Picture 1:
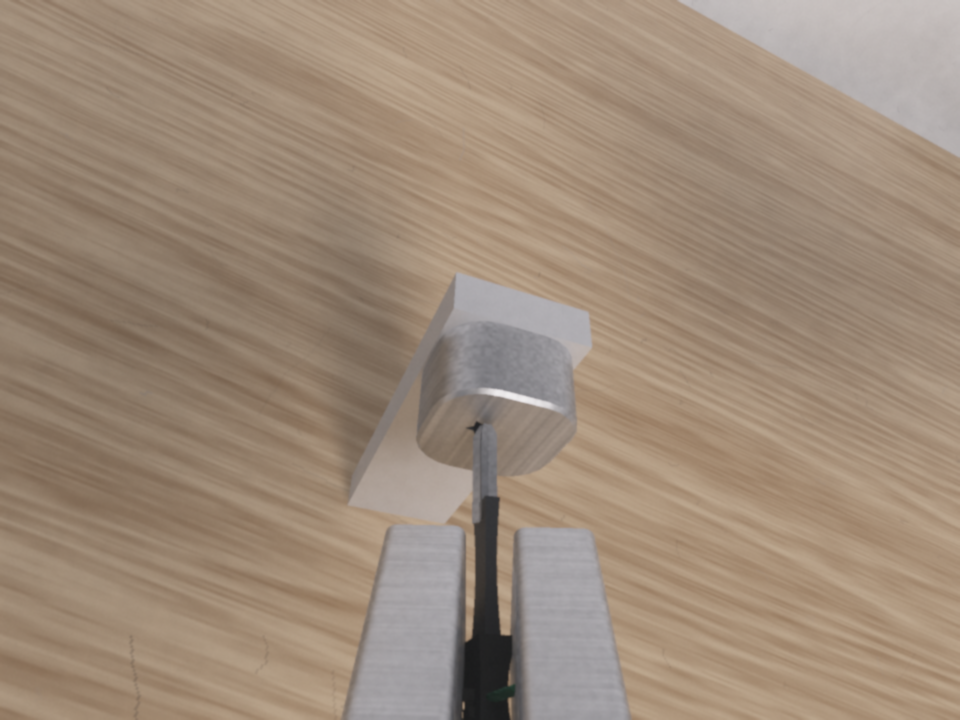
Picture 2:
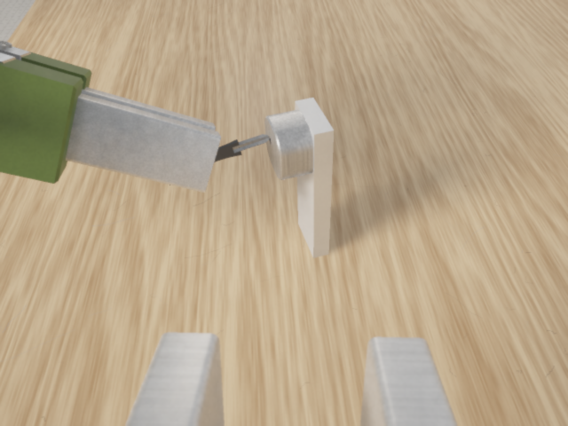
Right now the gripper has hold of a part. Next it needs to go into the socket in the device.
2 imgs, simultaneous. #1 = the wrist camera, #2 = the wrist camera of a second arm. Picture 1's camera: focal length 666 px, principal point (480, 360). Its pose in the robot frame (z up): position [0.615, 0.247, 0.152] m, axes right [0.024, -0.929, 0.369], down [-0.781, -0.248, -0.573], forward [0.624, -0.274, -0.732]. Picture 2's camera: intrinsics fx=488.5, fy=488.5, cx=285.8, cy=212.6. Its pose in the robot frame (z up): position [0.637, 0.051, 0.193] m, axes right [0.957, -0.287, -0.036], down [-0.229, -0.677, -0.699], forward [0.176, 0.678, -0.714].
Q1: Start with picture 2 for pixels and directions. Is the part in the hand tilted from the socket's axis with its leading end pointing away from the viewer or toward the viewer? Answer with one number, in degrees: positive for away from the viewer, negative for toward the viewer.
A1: -1
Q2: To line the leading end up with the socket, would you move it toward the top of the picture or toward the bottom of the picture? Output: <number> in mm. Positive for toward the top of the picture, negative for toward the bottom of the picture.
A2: -1.3
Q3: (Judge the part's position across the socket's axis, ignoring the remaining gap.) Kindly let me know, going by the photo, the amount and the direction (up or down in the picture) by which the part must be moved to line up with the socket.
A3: Down, 1.3 mm
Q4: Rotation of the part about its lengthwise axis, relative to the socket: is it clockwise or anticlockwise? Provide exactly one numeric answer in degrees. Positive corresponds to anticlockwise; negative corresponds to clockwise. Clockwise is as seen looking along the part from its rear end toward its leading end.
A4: +5
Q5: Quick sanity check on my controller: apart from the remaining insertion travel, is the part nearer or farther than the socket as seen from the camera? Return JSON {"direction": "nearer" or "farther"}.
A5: {"direction": "nearer"}
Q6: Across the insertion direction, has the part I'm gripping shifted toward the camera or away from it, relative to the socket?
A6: It has shifted toward the camera.
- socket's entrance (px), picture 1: (479, 428)
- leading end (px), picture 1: (486, 425)
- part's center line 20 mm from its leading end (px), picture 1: (485, 550)
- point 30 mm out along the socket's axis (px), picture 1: (474, 616)
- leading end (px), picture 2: (268, 137)
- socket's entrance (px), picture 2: (269, 140)
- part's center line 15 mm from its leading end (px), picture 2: (235, 148)
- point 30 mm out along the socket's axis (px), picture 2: (200, 155)
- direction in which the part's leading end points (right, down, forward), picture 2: [0.93, -0.33, 0.14]
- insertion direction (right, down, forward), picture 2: [0.96, -0.23, 0.18]
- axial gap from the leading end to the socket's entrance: 0.5 mm
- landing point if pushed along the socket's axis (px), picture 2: (269, 137)
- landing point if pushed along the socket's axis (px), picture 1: (486, 423)
